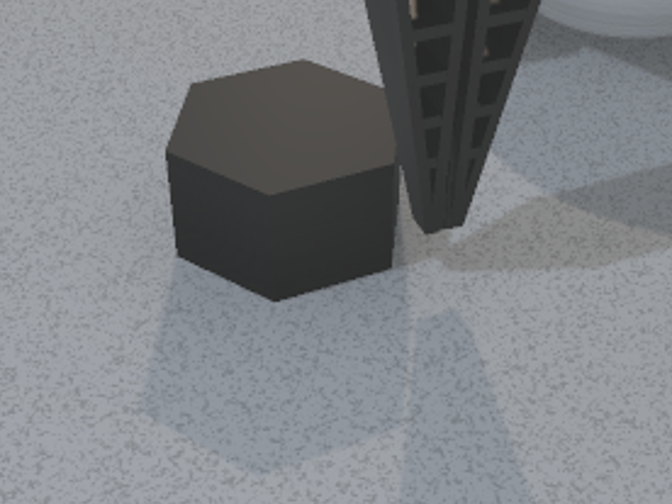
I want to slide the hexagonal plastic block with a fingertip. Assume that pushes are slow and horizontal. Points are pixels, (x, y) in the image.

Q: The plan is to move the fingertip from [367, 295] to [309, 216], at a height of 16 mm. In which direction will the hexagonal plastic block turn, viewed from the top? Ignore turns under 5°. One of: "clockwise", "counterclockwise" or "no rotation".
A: no rotation
